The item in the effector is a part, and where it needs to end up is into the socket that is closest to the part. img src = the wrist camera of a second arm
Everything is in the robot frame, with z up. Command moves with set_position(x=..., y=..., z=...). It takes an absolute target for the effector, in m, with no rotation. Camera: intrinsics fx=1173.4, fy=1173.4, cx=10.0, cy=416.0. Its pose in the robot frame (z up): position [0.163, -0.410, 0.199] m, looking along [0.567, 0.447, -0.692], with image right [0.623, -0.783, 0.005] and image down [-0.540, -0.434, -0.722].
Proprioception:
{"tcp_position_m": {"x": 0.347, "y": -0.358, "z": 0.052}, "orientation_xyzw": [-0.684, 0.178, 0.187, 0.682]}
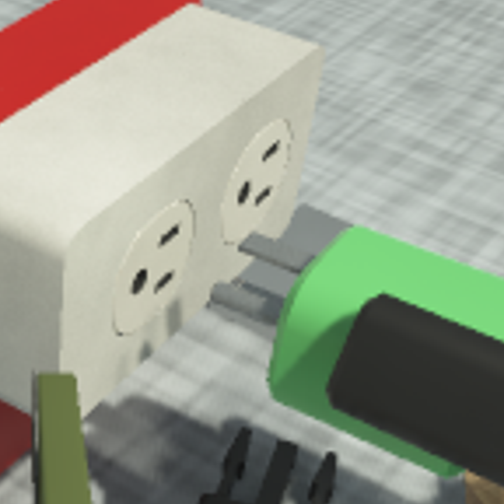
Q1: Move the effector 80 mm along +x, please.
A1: set_position(x=0.427, y=-0.358, z=0.052)
